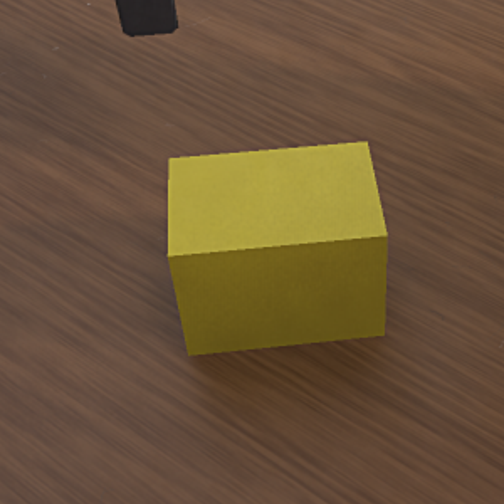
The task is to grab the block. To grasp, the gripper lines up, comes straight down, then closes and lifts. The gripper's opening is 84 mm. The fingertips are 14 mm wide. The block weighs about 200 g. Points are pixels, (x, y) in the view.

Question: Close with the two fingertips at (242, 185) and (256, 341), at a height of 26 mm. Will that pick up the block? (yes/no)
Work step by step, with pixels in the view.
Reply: Way in: clear.
The fingers overlap it by 30 mm from their tips.
Width at the pads: 51 mm
Once gripped, the pads press on it head-on.
Weight: about 200 g
Center of mass: (278, 248), 11 mm horizontally from the middle of where it's gripped
The pads can hold that.
Answer: yes
